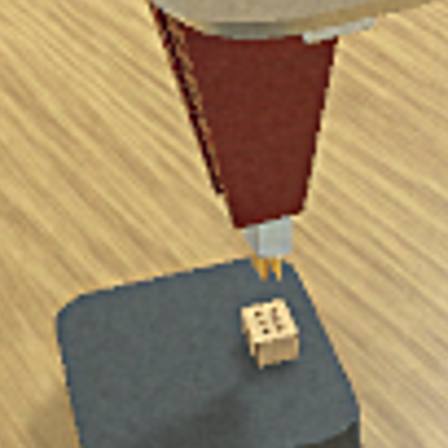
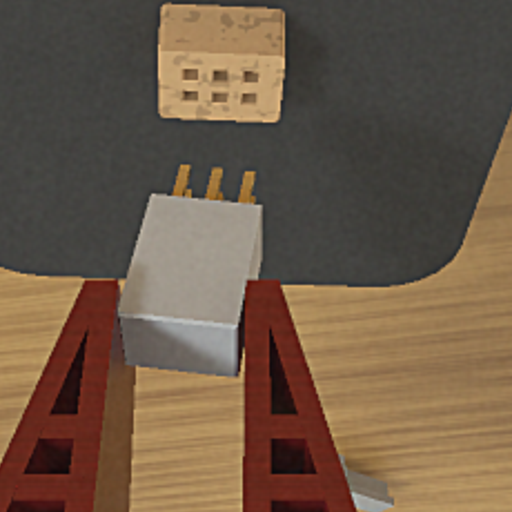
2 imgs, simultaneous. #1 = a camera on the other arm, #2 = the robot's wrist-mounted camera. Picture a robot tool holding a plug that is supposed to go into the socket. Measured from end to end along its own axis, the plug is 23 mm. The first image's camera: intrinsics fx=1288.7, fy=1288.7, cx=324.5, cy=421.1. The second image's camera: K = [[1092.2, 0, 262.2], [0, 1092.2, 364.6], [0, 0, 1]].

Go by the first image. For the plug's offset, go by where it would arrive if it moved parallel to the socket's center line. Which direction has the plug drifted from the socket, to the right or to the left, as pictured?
It has drifted to the right.
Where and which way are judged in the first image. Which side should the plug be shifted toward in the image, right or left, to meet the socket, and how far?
Left, 0.9 mm
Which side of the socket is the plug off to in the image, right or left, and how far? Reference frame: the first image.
Right, 0.9 mm
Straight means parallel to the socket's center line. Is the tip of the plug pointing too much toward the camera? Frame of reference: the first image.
Yes
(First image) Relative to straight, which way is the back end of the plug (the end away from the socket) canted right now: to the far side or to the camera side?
Far side
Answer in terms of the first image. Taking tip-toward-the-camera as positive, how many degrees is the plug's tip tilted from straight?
10 degrees
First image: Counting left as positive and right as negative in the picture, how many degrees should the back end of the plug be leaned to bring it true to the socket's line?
7°
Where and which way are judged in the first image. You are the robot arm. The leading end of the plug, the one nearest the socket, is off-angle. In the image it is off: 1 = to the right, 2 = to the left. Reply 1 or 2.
2
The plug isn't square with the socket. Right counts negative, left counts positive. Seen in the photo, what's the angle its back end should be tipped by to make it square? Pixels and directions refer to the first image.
7°
